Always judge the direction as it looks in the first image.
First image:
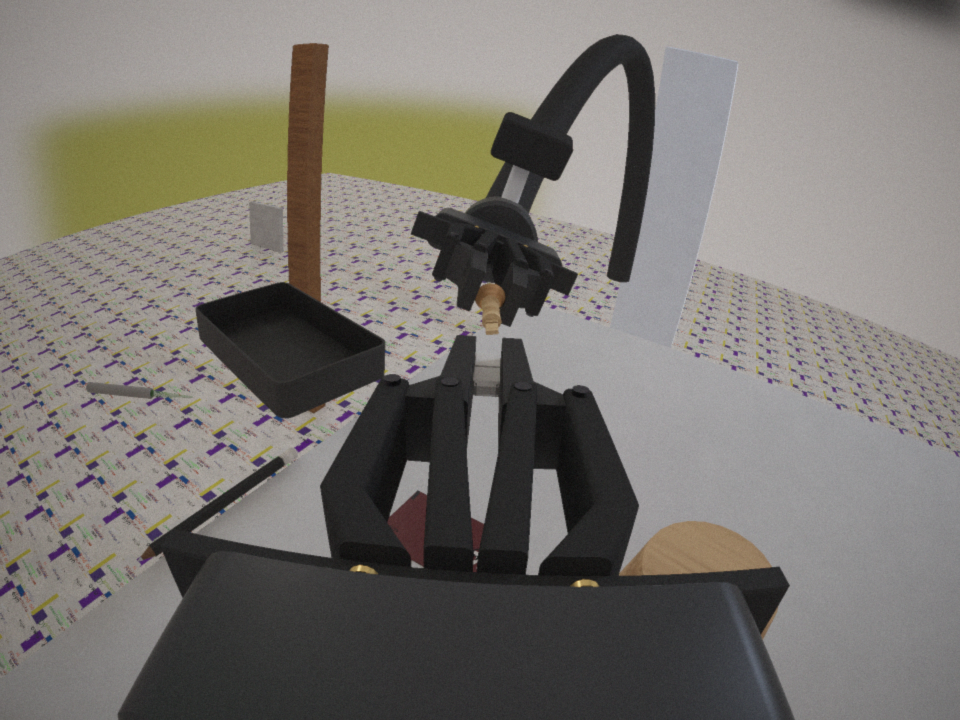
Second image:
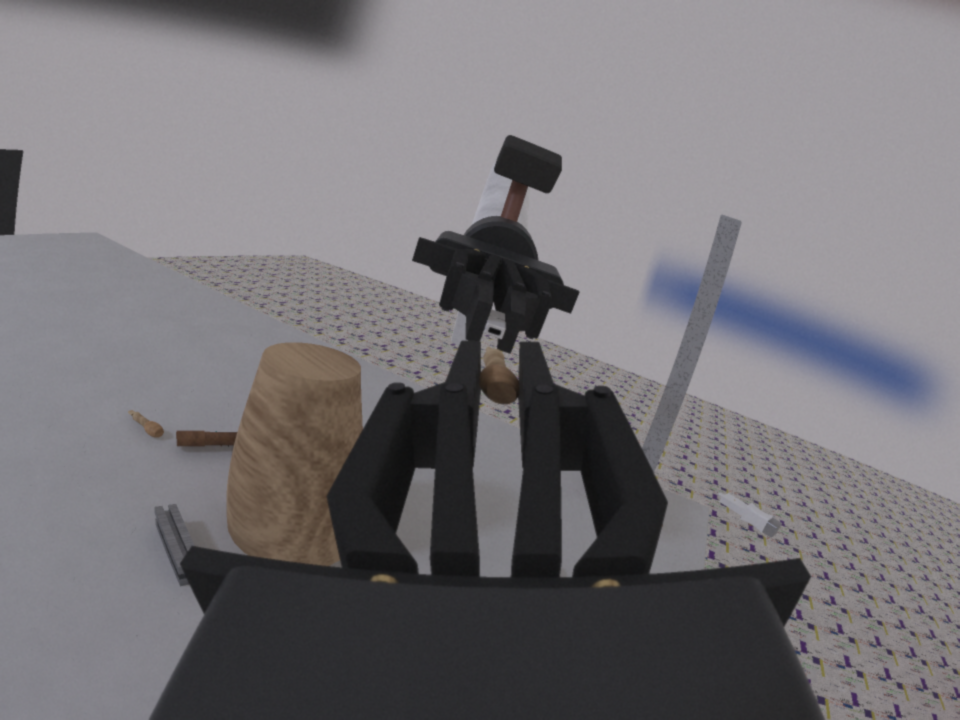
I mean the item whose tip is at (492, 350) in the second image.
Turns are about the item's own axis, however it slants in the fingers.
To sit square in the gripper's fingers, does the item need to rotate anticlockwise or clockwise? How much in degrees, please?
Clockwise, 26.0°
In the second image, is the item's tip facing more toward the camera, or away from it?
Away
